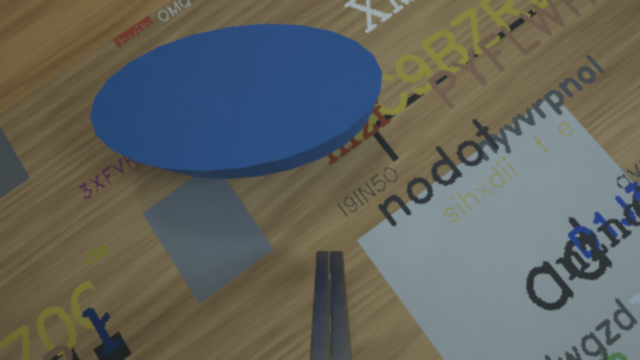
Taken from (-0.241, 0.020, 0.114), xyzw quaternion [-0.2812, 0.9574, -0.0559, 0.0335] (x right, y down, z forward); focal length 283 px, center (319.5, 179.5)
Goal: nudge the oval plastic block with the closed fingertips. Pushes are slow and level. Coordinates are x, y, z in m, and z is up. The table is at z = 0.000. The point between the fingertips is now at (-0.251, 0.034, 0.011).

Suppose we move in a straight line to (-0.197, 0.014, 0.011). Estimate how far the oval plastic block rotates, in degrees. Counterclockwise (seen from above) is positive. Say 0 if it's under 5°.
-14

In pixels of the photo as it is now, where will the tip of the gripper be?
(239, 137)

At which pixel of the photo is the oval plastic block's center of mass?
(244, 106)

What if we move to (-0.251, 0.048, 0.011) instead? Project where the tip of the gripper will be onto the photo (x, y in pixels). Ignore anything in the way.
(308, 297)

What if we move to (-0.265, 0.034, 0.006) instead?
(362, 281)

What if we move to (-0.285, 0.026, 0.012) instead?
(427, 302)
